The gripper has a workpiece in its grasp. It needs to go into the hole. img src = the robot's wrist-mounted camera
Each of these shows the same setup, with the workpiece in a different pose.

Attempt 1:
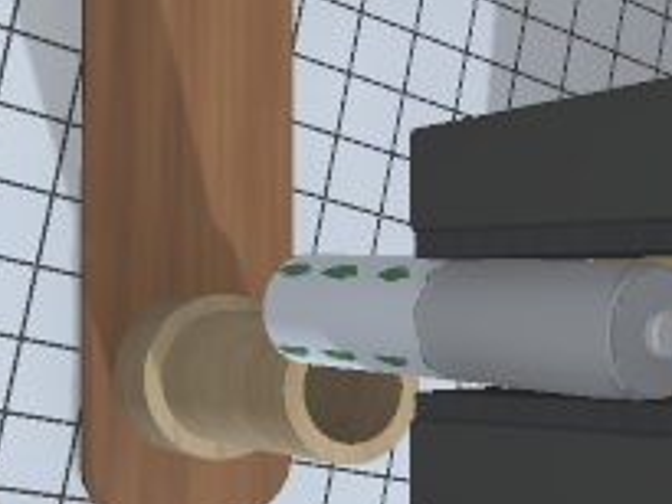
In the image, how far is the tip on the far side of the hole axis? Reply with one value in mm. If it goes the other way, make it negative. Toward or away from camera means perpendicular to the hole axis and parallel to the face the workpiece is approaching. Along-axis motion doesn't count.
-6

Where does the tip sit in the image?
(307,308)

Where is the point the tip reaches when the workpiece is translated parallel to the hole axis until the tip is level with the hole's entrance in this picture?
(301,308)

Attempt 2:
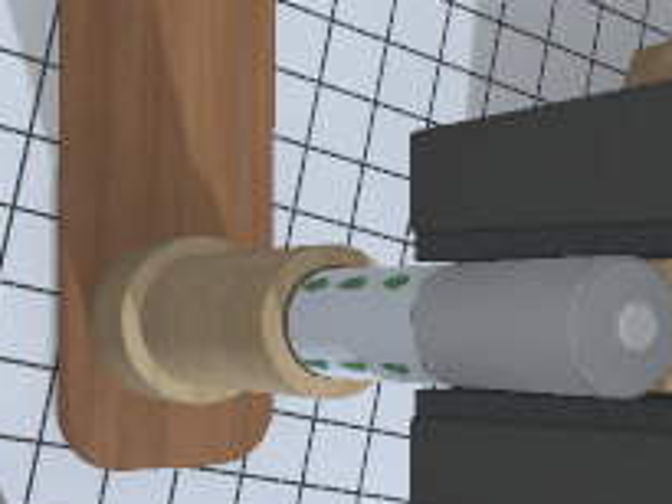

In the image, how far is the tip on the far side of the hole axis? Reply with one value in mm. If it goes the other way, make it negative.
0

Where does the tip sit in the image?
(335,323)

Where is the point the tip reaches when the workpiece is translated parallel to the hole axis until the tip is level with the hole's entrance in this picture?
(333,323)

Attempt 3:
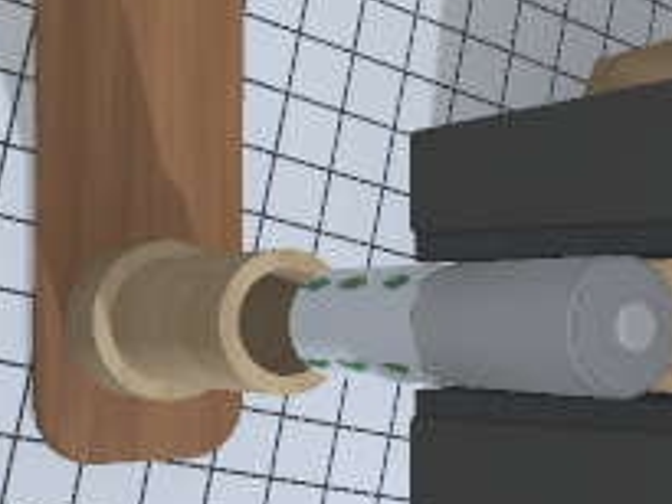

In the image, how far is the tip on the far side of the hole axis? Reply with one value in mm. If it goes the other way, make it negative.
0

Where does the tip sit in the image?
(336,322)

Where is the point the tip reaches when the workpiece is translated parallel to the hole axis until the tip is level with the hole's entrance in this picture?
(287,322)

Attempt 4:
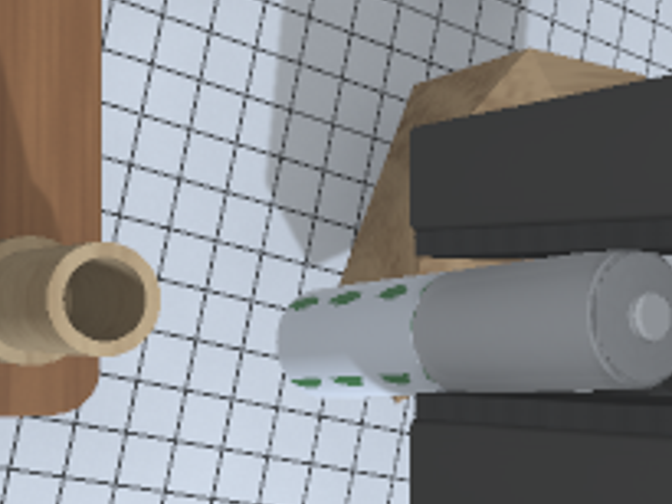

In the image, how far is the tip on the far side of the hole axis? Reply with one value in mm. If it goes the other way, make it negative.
-1

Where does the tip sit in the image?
(321,343)

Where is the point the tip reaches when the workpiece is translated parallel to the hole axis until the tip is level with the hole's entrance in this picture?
(99,334)
